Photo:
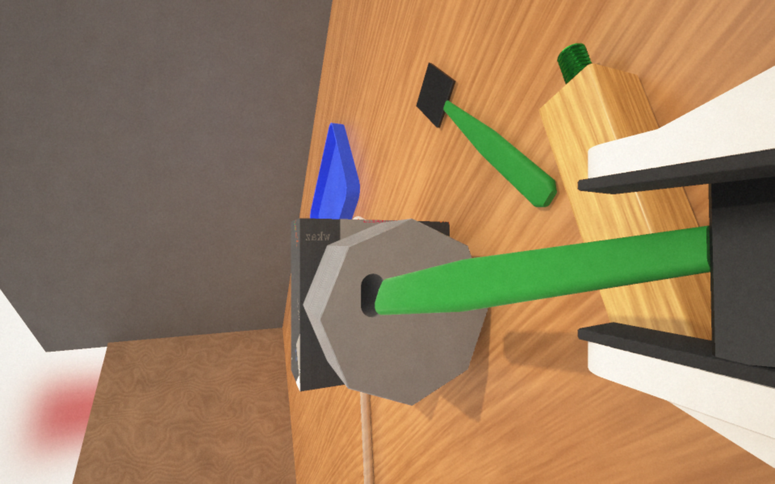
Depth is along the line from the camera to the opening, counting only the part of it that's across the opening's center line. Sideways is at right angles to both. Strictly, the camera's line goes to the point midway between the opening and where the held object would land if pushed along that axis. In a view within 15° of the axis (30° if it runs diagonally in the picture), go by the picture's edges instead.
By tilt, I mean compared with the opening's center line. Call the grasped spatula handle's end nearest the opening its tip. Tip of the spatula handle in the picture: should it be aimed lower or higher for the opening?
higher
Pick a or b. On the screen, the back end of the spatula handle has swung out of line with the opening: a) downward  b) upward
b
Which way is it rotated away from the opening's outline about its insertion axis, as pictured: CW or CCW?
CW
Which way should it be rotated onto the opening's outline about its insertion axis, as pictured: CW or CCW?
CCW
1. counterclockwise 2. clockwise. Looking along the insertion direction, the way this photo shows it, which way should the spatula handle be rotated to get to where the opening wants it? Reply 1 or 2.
1
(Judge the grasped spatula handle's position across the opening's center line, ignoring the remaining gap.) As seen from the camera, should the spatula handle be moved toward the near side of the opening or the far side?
far
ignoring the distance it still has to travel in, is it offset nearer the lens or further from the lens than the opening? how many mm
nearer the lens, 6.4 mm
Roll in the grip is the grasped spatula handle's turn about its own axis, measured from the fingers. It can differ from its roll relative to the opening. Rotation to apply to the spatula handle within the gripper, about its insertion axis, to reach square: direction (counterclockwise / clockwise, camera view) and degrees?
counterclockwise, 22.6°
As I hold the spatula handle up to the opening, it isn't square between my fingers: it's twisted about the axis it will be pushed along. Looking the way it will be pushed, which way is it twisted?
Clockwise
